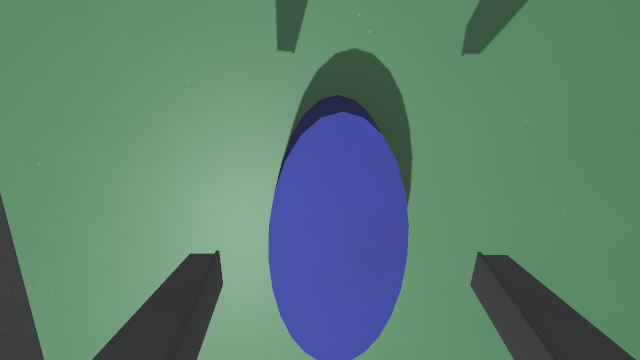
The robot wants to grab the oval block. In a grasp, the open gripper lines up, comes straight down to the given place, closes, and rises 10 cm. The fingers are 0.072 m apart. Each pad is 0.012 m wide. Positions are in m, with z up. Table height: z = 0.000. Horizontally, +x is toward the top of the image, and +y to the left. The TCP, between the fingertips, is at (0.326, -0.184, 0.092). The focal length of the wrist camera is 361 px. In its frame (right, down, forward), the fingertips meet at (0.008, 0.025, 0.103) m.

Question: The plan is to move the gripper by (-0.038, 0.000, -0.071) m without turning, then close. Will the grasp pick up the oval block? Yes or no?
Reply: Yes

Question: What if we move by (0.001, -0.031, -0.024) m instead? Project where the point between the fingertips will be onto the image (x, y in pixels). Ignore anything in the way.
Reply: (431, 223)

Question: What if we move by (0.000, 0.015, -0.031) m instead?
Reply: (300, 215)

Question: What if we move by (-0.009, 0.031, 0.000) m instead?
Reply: (242, 294)

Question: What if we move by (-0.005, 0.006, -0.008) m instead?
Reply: (326, 266)
